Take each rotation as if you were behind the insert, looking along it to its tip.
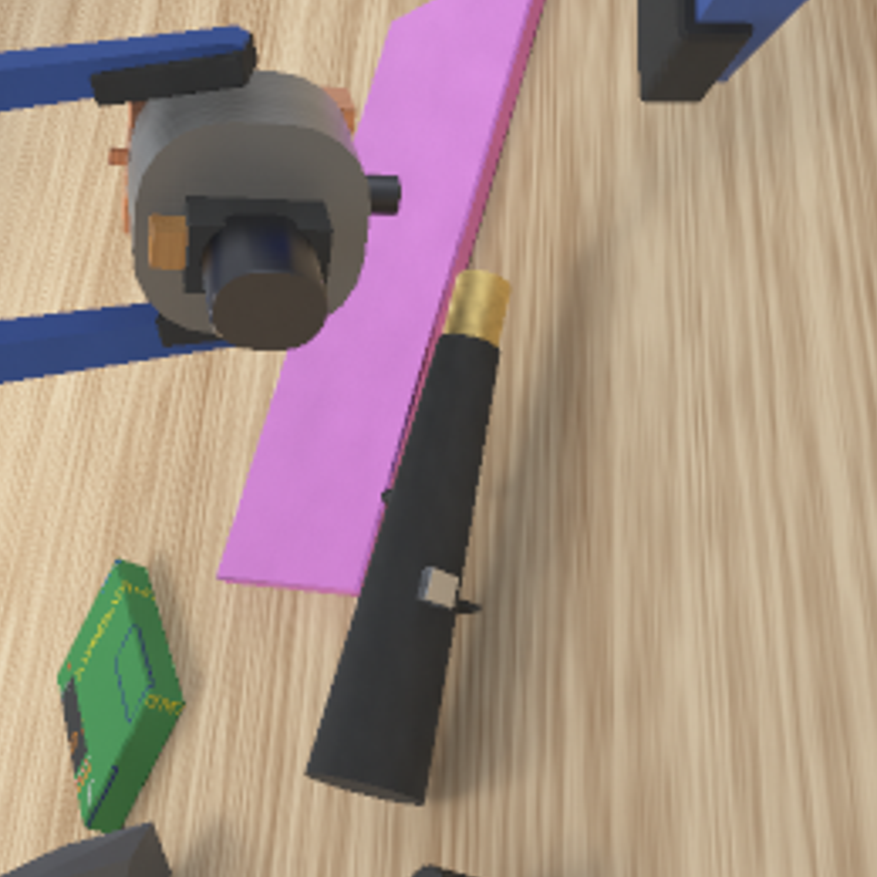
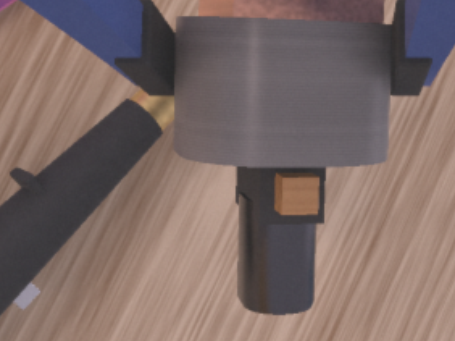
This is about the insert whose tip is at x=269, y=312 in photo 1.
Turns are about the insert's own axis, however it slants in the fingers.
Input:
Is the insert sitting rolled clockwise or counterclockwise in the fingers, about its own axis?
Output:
counterclockwise

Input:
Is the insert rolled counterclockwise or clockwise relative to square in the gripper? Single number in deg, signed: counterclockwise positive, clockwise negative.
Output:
17

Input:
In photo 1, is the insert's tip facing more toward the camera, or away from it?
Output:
toward
